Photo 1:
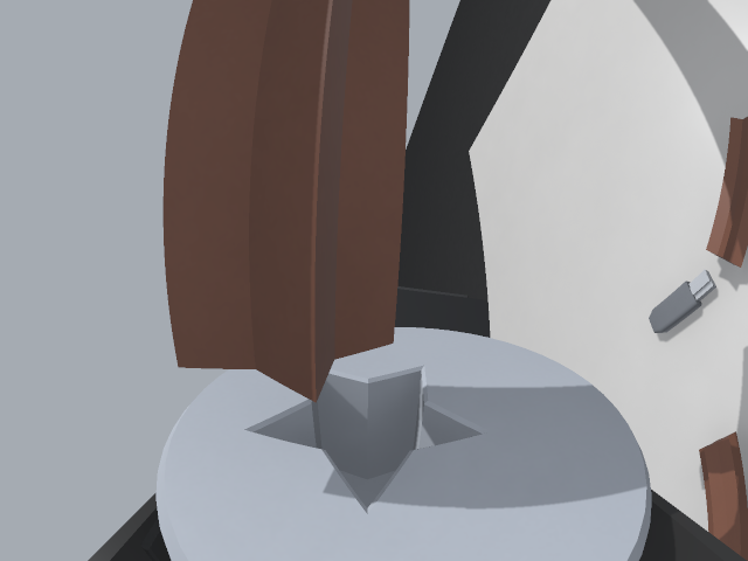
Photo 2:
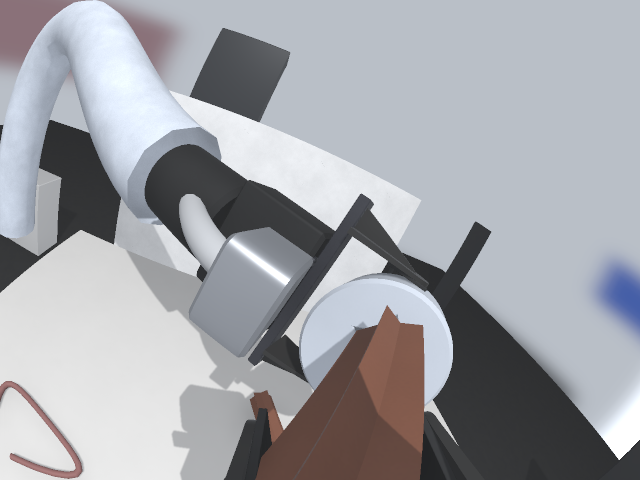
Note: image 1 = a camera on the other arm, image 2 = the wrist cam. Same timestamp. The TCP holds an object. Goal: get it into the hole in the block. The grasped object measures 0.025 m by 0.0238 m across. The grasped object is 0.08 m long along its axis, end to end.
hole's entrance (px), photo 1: (367, 413)
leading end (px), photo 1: (285, 342)
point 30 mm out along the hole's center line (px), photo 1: (369, 187)
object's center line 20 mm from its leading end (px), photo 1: (285, 169)
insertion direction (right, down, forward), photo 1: [-0.01, 0.97, 0.24]
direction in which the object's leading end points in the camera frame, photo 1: [-0.05, 0.98, 0.21]
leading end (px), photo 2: (390, 338)
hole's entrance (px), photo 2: (383, 349)
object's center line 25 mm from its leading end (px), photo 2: (381, 368)
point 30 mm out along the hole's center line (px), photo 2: (370, 381)
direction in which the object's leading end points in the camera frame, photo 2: [0.35, -0.01, 0.94]
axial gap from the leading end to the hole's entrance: 12.1 mm
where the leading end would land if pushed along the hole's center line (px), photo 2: (393, 329)
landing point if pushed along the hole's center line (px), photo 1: (294, 421)
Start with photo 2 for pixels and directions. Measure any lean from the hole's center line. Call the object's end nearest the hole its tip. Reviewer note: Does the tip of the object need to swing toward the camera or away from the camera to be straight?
The tip needs to swing 3° away from the camera.
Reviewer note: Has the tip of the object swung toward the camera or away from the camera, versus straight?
The tip has swung 3° toward the camera.
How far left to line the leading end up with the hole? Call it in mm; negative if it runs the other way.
1.3
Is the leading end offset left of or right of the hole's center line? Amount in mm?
1.3 mm right
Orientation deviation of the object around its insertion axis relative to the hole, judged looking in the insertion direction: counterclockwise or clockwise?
counterclockwise
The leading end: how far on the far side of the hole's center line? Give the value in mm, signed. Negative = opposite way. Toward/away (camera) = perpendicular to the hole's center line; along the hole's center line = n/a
-10.2
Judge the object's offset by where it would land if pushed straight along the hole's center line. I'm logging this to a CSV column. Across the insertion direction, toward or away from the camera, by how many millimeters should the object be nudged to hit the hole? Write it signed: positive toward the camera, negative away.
-10.2
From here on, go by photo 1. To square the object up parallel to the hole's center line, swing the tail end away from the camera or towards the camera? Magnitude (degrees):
1° towards
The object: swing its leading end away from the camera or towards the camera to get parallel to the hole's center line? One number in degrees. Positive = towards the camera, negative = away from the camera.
-1
